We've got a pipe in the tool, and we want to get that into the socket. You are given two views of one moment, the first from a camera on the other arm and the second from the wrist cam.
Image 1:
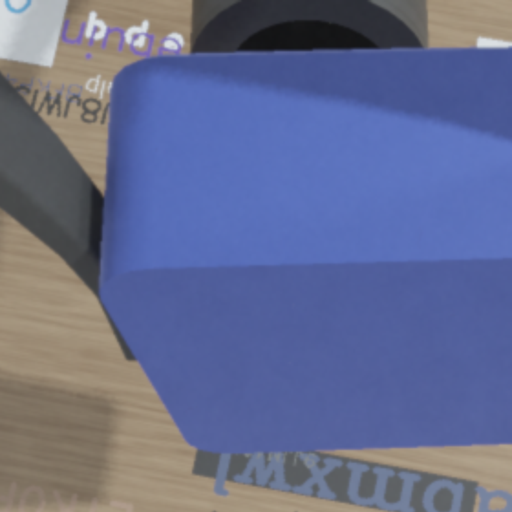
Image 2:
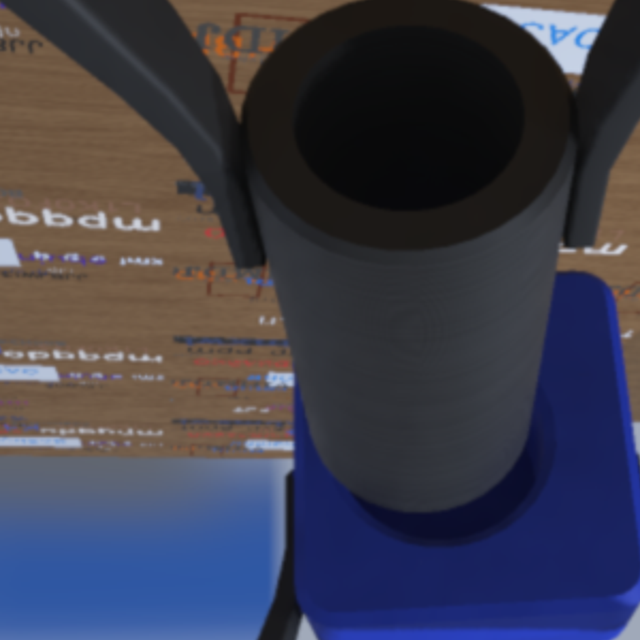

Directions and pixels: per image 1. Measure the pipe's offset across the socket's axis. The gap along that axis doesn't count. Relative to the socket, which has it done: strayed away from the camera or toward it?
toward

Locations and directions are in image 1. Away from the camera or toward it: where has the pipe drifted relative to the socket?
Toward it

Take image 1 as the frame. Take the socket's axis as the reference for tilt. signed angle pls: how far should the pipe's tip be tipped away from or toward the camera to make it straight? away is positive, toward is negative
+1.6°

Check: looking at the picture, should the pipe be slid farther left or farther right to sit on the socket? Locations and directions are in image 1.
Farther right

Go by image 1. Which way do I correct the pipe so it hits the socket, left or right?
right

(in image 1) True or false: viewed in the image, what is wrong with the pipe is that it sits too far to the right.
False
